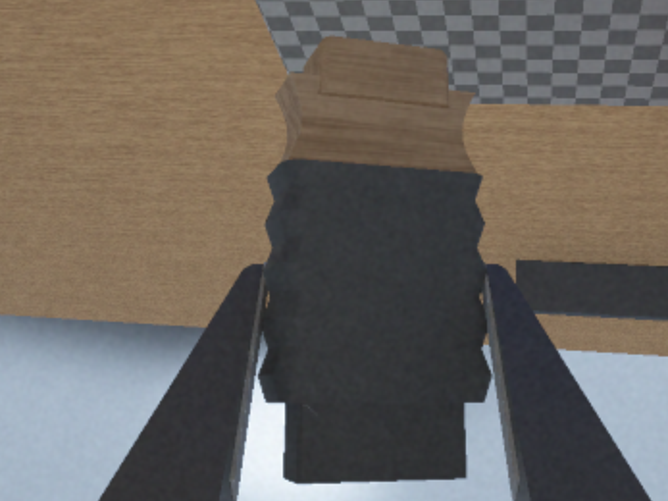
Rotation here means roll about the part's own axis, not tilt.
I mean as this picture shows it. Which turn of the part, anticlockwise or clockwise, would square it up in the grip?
Anticlockwise
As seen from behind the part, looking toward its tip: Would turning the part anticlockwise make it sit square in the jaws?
Yes
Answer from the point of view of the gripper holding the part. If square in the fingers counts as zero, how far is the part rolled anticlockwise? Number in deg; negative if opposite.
-18
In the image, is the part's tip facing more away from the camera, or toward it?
Away
